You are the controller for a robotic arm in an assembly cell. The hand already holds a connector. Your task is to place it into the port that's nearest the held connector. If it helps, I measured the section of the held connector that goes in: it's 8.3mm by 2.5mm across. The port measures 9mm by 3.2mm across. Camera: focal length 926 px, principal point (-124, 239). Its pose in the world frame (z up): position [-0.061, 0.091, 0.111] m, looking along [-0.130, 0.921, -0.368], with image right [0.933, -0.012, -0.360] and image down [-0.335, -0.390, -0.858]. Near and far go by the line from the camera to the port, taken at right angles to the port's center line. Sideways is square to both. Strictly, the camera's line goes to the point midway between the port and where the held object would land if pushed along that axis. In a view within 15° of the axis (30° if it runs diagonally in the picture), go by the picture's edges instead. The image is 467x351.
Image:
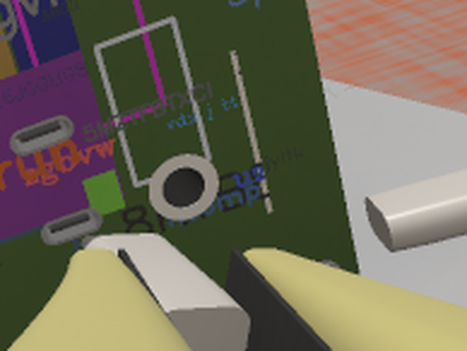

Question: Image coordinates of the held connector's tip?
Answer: (106, 241)

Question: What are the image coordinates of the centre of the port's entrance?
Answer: (71, 226)

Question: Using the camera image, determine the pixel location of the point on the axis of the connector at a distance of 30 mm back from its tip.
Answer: (192, 329)

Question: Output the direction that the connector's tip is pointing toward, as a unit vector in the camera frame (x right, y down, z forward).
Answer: [-0.12, -0.36, 0.93]

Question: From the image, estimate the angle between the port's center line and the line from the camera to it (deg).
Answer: 25°

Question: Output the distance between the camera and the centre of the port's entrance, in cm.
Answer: 15.4 cm

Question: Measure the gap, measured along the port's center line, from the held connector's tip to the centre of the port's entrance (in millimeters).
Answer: 9 mm

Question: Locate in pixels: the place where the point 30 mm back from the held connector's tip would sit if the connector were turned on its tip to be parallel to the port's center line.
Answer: (166, 337)

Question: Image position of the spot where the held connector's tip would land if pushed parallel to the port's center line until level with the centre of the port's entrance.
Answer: (92, 218)

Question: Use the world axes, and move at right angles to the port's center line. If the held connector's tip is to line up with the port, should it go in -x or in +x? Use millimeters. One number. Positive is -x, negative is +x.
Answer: 4

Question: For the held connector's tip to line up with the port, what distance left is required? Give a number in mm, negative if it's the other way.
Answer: 4

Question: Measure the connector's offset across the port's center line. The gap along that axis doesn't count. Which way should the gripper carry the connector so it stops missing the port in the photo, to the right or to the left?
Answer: It should carry it to the left.

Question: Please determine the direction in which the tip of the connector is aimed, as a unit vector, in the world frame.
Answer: [-0.11, 0.99, 0.01]

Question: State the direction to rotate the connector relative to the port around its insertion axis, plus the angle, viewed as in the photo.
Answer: counterclockwise, 21°

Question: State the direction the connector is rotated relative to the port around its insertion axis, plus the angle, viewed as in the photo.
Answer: clockwise, 21°

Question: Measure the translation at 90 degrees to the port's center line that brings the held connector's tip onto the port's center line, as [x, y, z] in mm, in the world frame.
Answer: [-3.6, 0.0, -0.1]

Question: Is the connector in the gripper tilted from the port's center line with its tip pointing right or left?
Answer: left

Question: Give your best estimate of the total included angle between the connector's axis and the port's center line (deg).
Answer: 6°
